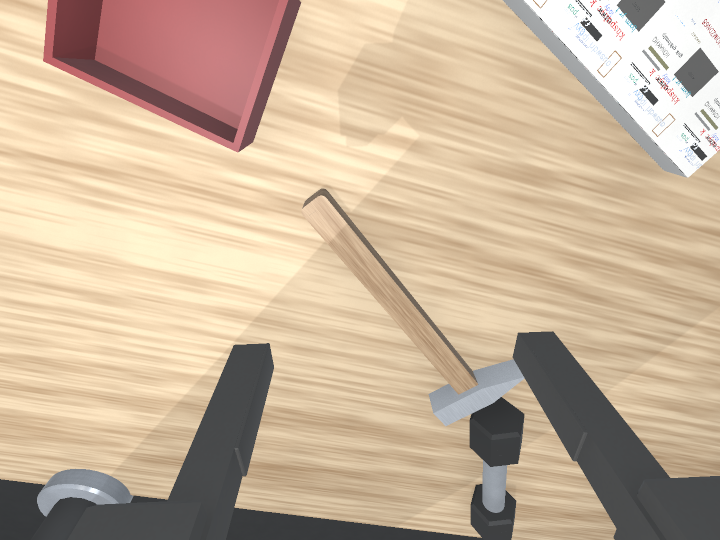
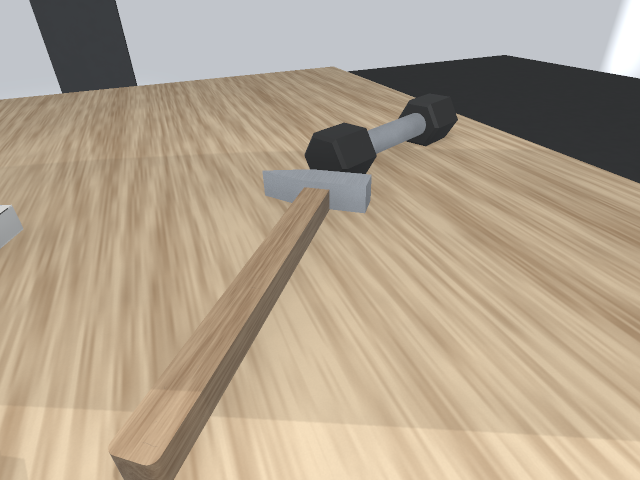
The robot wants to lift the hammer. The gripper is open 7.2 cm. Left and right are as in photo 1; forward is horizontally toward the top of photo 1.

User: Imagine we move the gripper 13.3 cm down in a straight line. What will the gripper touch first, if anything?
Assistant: Nothing
